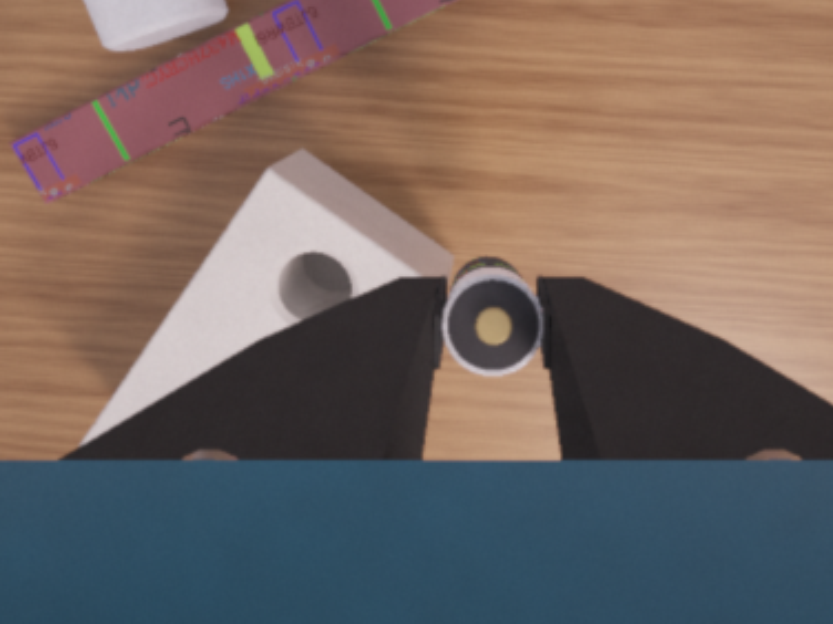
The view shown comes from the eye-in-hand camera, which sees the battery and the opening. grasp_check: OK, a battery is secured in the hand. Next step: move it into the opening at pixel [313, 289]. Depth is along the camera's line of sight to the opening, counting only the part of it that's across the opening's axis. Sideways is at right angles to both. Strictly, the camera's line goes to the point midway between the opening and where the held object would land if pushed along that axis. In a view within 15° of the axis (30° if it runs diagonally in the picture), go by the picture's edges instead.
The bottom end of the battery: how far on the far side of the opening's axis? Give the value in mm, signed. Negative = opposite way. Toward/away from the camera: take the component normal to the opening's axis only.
-12
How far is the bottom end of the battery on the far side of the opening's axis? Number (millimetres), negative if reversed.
-12
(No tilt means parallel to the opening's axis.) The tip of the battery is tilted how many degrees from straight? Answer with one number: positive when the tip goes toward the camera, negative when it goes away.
-10°
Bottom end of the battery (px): (487, 292)
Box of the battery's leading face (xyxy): [451, 256, 524, 329]
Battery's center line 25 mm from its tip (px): (490, 306)
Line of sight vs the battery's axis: 5°
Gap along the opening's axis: 2 mm
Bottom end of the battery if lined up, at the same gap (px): (311, 292)
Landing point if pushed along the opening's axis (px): (487, 289)
